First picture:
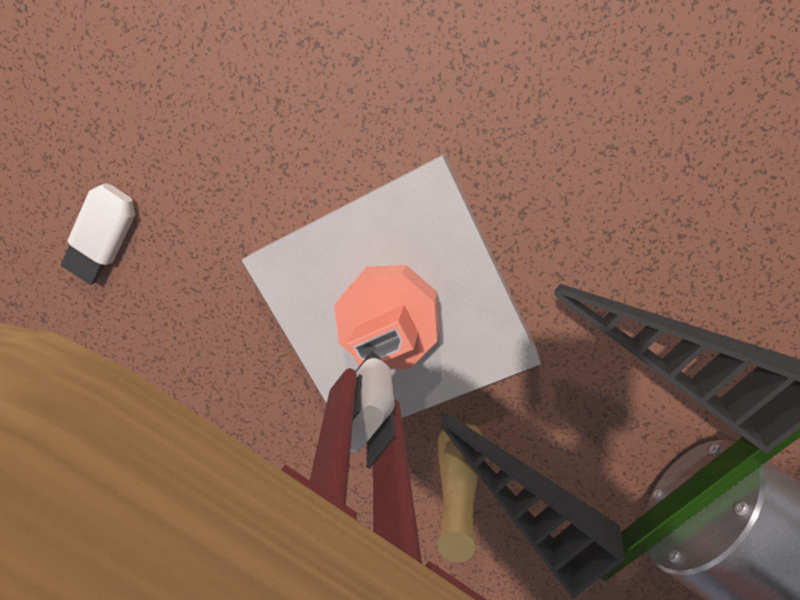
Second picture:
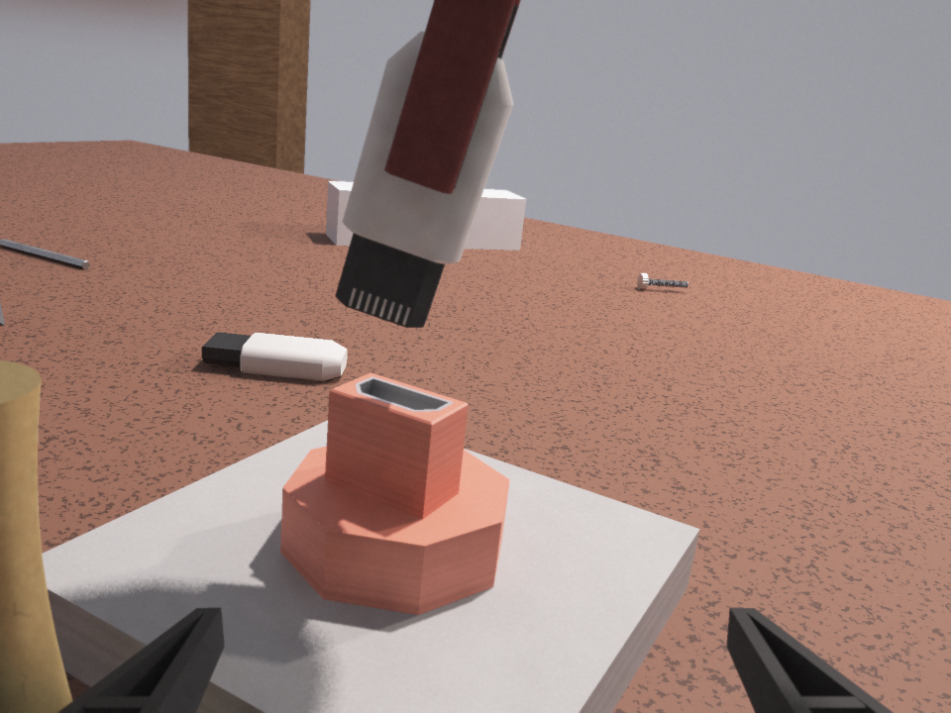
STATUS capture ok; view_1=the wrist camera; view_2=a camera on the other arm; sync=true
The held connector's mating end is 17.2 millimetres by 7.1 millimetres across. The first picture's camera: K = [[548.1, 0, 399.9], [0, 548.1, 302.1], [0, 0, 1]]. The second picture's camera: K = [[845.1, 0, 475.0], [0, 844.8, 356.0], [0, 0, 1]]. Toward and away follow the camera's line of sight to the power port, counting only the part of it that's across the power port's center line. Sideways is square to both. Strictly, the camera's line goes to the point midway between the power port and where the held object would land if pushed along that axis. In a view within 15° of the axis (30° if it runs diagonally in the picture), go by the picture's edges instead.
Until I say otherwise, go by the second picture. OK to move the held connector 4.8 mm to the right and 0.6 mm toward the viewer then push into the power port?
No. Swing the held connector's tail end 12° to the left and 5° away from the viewer, pivoting on its tip. Twist it 25° clockwise, as seen from its tail end. Then make that move, and guide it straight in.
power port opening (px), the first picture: (379, 347)
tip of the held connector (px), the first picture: (364, 373)
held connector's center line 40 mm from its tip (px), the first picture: (363, 415)
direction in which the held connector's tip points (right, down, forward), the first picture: [-0.05, -0.18, 0.98]
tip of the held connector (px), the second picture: (379, 311)
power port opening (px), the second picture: (399, 395)
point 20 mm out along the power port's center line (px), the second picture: (407, 294)
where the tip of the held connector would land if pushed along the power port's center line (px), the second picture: (374, 392)
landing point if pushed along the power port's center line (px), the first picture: (372, 355)
